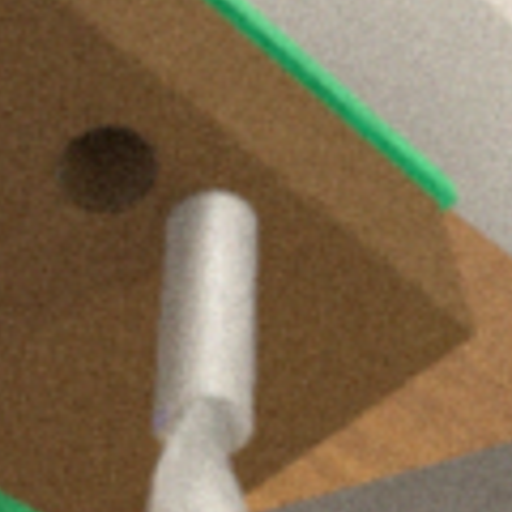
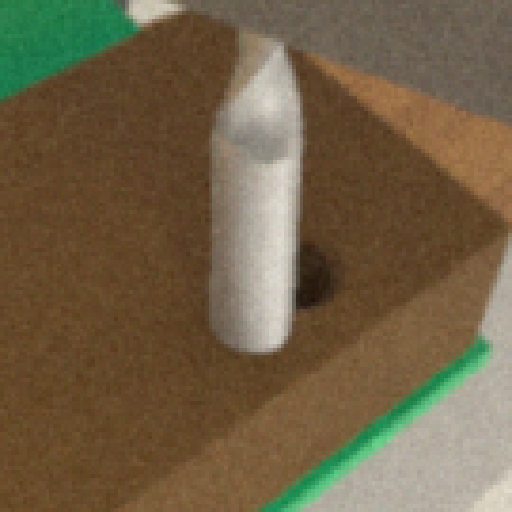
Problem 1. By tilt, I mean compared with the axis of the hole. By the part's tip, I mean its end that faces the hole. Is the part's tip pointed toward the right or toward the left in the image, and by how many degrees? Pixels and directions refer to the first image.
Toward the right, 6°
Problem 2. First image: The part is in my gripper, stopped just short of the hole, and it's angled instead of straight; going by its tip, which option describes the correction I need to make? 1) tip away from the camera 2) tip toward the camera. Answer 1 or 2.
1
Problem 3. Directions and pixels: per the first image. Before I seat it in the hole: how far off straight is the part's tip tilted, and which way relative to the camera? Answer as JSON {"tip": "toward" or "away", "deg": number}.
{"tip": "toward", "deg": 4}
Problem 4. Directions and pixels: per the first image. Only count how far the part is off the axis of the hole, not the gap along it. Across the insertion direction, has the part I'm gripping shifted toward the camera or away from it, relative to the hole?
It has shifted away from the camera.
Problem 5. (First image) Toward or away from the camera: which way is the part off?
Away from the camera
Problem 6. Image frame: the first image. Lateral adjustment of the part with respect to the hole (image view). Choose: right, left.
Left
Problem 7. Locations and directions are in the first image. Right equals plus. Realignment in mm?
-13 mm
